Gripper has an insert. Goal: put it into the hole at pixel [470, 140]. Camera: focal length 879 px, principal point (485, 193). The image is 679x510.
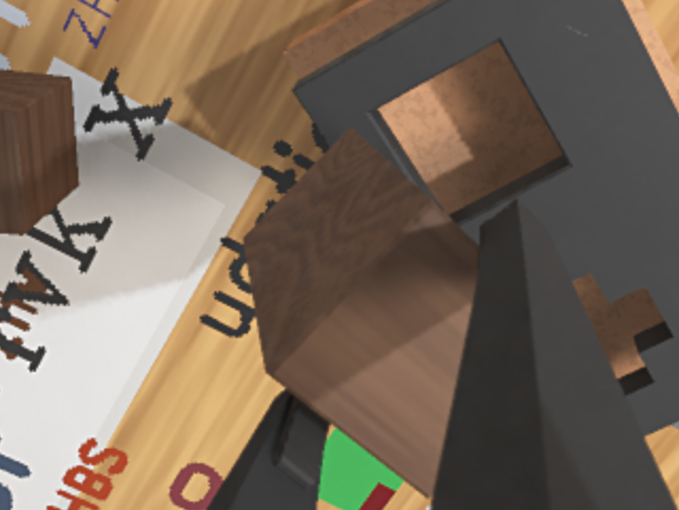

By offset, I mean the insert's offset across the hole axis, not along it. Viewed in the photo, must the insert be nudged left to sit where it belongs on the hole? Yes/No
No
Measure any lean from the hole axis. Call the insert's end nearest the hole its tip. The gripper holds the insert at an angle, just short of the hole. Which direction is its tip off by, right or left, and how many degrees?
Left, 15 degrees
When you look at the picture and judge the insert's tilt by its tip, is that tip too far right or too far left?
The tip is too far left.
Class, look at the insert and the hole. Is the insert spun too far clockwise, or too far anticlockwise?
anticlockwise
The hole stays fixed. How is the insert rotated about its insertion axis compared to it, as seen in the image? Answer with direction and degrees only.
counterclockwise 13 degrees
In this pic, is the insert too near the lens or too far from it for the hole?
Too far
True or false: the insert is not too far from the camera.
False
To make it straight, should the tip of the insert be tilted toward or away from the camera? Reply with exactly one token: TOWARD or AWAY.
TOWARD
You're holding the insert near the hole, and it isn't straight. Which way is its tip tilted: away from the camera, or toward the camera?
away
